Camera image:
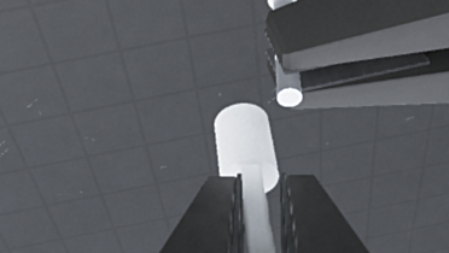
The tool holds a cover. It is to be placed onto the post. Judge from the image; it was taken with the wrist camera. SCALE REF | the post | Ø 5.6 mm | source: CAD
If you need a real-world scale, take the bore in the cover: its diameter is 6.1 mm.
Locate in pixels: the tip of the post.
(289, 97)

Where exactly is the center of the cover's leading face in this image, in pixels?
(241, 122)

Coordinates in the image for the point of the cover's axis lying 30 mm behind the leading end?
(258, 236)

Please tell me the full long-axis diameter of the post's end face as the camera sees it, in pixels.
24 px

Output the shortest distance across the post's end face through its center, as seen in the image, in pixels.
17 px

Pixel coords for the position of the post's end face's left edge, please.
(277, 98)

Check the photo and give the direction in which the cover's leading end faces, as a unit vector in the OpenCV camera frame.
[-0.06, -0.70, 0.72]

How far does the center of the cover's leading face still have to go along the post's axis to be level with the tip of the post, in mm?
11.9 mm

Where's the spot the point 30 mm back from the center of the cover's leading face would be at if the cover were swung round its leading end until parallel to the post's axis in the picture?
(240, 238)

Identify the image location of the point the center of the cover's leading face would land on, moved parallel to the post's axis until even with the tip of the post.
(241, 85)

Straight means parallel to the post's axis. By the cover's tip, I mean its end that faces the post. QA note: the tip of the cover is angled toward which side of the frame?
Left

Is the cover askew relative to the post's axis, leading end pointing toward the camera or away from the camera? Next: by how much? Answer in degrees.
Away, 0.1 deg

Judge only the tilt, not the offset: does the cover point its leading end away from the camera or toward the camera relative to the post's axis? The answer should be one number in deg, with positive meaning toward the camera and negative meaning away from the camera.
-0.1

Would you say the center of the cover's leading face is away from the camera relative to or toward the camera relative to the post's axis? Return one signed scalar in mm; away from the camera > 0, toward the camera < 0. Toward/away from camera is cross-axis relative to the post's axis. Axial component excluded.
-4.4

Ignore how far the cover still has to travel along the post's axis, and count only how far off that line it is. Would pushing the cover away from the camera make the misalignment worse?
No

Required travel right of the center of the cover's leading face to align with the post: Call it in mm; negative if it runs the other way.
11.0

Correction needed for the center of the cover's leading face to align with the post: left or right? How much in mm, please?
Right, 11.0 mm

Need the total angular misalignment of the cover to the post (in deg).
6.3 deg
